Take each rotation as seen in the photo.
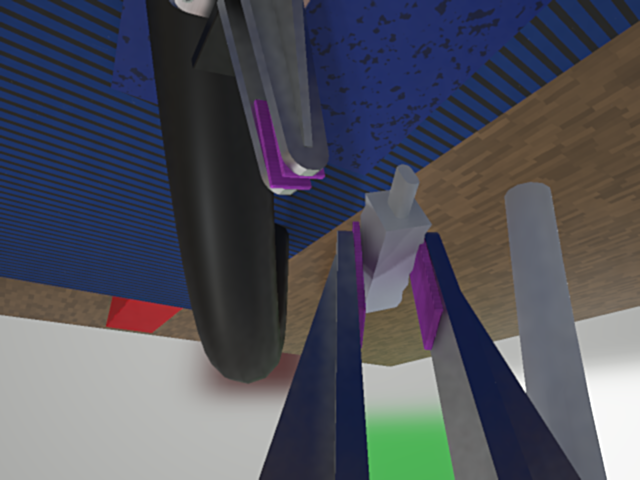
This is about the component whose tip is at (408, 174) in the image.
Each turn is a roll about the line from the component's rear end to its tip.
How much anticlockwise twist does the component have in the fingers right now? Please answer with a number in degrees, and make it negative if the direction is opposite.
18
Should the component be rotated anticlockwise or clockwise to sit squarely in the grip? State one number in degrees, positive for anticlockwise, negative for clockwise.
-18
